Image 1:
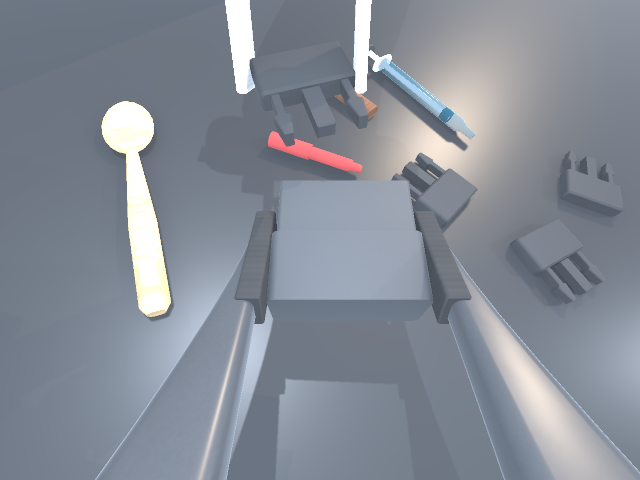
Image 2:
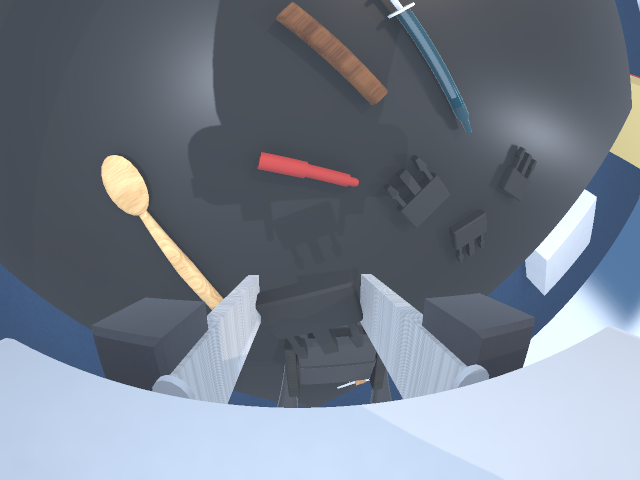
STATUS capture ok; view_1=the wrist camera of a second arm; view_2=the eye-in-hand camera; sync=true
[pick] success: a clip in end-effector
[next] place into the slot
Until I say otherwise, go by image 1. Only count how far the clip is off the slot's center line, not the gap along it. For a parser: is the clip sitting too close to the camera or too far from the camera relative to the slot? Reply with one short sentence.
It is too close to the camera.
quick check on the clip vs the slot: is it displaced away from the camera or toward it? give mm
toward the camera, 19.5 mm
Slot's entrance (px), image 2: (338, 332)
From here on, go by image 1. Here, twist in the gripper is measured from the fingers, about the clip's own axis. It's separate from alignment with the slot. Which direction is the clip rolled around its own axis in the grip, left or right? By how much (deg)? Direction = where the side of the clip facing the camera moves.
Right, 0.2°
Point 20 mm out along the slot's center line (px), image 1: (341, 155)
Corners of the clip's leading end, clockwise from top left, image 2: (301, 349), (361, 336), (363, 346), (301, 359)
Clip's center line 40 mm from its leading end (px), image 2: (302, 292)
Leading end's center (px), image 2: (331, 348)
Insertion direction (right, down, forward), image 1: [0.00, 0.87, -0.49]
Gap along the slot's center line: 13.1 mm
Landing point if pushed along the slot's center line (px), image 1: (327, 159)
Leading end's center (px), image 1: (327, 130)
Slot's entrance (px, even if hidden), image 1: (343, 196)
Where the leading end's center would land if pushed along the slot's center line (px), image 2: (330, 362)
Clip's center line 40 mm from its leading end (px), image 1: (296, 61)
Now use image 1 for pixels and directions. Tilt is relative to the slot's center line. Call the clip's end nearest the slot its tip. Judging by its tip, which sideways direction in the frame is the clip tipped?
Right
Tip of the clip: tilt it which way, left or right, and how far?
17.1° to the left
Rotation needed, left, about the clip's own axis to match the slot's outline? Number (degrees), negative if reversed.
-1.4
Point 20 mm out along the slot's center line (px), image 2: (340, 308)
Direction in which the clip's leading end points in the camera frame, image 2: [0.30, 0.78, 0.55]
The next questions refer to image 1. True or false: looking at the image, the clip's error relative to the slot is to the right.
False
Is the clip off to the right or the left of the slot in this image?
The left
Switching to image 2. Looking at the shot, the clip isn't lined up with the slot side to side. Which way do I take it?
Right
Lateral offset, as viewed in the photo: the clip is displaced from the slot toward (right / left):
Left
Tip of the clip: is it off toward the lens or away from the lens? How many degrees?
Away from the lens, 3.7°
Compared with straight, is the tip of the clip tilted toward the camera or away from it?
The tip is tilted 3.7° away from the camera.
